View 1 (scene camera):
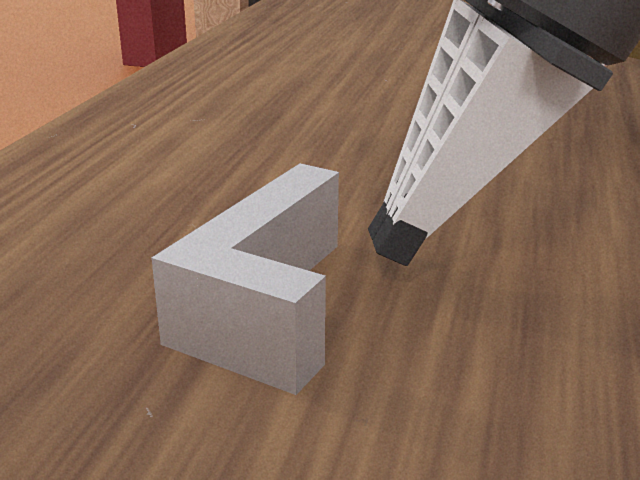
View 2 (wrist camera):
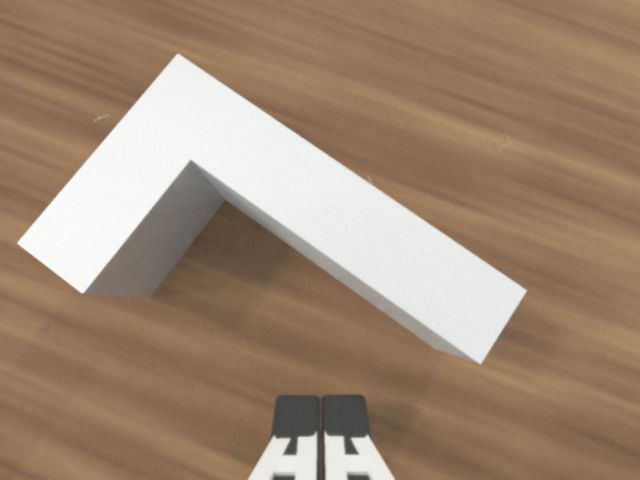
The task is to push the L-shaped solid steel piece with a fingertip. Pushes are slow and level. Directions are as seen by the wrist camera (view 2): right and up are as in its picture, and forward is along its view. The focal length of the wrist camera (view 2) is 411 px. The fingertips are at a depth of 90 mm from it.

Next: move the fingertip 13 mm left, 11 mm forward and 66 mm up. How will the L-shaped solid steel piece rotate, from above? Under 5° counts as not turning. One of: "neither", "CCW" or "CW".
CCW

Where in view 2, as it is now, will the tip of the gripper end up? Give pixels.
[267, 130]

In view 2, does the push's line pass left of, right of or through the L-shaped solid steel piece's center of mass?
Right of it

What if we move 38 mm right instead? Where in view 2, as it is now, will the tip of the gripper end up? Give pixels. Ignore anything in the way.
[494, 417]
